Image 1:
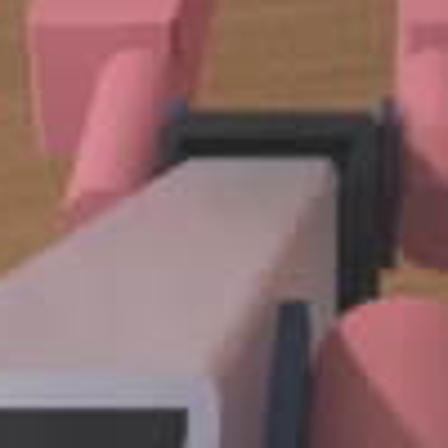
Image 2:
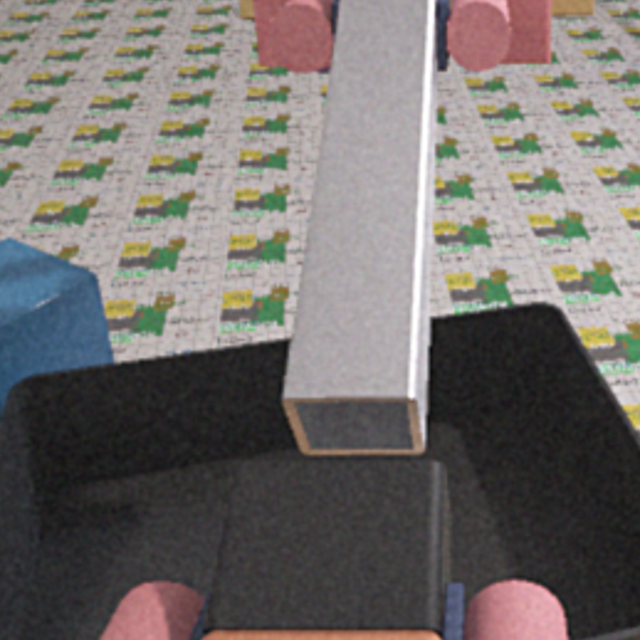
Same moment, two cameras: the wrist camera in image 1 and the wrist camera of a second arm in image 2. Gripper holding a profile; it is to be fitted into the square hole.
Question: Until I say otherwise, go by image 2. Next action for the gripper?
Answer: It's lined up and straight, so guide it straight in.
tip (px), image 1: (257, 244)
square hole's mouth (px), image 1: (265, 235)
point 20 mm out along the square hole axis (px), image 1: (250, 256)
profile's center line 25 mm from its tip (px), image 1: (236, 273)
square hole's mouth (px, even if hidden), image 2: (350, 502)
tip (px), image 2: (356, 427)
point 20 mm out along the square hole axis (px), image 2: (361, 379)
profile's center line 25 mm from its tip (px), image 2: (368, 291)
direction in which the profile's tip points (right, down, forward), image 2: [0.00, 0.77, -0.64]
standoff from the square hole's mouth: 11.7 mm
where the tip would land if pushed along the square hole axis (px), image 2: (349, 501)
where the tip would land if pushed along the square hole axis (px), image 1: (265, 232)
